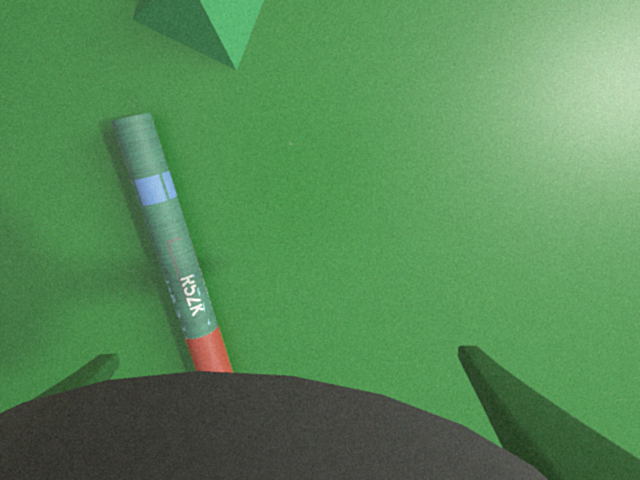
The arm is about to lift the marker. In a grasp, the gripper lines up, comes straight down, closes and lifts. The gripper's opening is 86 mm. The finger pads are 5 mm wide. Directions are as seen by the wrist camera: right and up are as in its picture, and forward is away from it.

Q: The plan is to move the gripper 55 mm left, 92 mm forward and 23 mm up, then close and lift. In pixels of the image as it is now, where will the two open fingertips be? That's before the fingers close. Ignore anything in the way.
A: [87, 257] and [276, 252]

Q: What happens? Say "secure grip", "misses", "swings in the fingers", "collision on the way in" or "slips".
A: secure grip
